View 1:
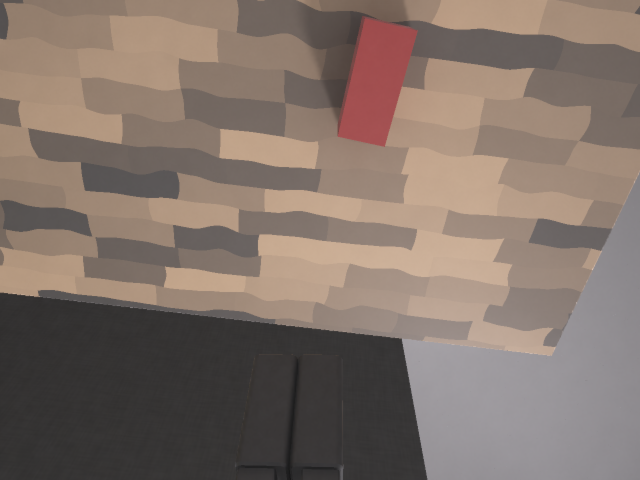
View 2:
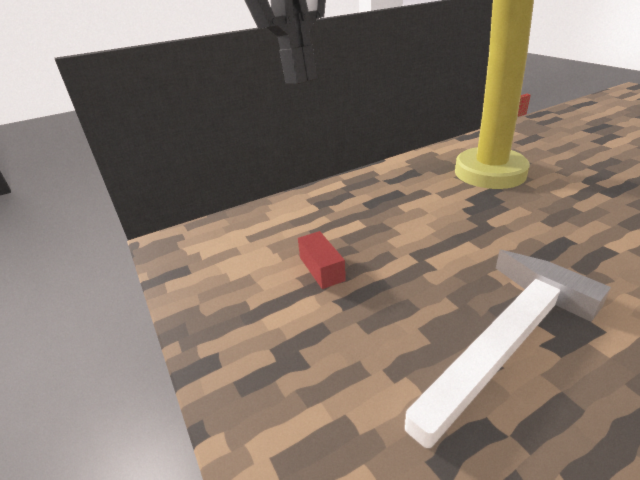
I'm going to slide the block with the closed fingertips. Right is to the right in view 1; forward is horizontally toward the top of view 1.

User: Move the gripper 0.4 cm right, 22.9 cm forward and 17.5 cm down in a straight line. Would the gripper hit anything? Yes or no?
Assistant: Yes
